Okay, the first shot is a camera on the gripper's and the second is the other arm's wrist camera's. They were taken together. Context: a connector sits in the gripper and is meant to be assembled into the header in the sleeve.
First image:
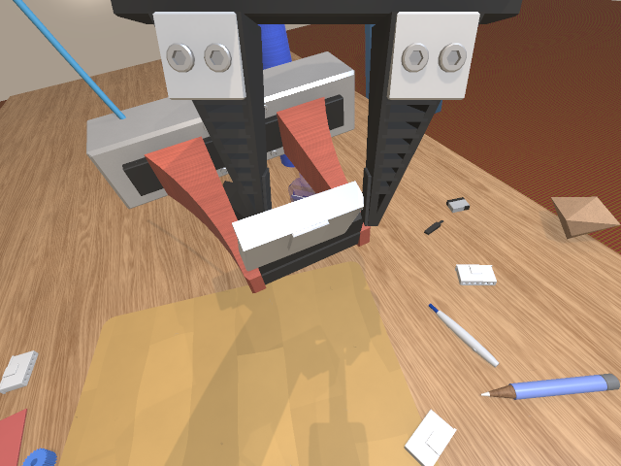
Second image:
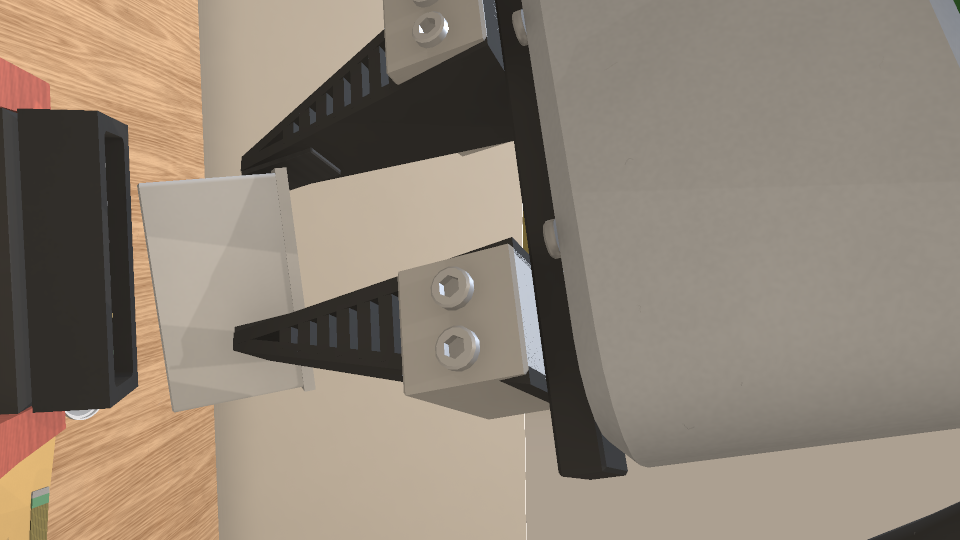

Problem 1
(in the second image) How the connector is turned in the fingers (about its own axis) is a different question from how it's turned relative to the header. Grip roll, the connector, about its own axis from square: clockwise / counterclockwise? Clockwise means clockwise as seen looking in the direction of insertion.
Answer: Counterclockwise
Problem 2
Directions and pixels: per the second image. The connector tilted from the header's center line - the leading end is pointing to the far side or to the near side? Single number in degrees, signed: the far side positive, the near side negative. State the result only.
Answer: -11.0
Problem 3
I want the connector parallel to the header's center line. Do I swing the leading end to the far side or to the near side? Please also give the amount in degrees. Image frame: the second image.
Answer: 11.0° to the far side
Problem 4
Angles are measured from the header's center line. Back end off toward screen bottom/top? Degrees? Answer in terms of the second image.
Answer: Toward screen top, 6.8°
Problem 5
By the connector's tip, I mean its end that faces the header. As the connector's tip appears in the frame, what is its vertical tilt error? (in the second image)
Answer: Tip tilted down
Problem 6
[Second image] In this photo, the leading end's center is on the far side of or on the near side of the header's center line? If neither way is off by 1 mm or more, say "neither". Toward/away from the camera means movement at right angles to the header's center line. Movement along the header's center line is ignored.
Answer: Far side
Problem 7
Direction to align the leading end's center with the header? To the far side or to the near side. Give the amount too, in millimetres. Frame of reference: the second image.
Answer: 7.1 mm to the near side
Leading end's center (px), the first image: [294, 241]
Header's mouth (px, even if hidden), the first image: [304, 224]
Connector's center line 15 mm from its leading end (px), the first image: [299, 225]
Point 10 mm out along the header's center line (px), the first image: [303, 210]
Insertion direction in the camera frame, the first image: [0.00, 0.50, 0.87]
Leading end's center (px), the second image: [156, 298]
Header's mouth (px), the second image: [119, 259]
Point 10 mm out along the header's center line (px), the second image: [186, 258]
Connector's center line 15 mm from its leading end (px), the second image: [247, 285]
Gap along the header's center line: 3.5 mm
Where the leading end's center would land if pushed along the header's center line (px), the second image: [133, 298]
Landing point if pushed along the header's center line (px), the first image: [294, 245]
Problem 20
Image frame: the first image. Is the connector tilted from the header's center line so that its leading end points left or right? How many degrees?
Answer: 9.6° left
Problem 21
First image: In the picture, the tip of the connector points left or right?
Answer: left
